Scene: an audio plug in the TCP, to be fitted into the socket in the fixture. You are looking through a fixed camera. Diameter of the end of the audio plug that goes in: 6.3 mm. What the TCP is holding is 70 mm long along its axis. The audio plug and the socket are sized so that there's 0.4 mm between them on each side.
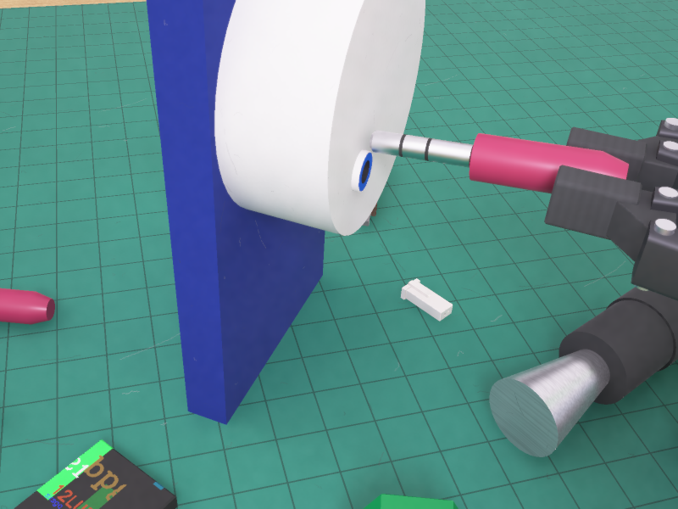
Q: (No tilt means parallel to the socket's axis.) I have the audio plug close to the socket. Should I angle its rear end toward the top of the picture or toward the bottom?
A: Bottom

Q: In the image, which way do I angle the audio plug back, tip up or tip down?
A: Tip up

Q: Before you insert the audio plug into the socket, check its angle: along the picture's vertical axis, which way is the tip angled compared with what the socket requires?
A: Down

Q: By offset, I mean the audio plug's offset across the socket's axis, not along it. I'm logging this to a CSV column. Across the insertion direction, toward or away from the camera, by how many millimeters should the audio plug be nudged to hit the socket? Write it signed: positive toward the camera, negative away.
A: -2.5

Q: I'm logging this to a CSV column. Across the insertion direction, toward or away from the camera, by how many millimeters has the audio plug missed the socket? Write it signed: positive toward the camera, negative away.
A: 2.5

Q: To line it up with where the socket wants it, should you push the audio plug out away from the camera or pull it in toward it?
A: Push out

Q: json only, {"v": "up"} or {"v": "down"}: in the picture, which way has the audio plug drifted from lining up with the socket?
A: {"v": "up"}

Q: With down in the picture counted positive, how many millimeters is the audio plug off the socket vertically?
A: -9.1 mm

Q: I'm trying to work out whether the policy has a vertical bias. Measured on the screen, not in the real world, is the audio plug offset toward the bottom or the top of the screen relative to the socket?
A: Top

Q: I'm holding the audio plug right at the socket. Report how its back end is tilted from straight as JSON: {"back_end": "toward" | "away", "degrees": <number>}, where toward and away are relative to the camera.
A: {"back_end": "toward", "degrees": 3}

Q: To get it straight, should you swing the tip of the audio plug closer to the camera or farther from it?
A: closer

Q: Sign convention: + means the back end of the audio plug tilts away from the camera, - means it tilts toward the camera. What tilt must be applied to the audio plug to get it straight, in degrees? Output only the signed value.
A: +3
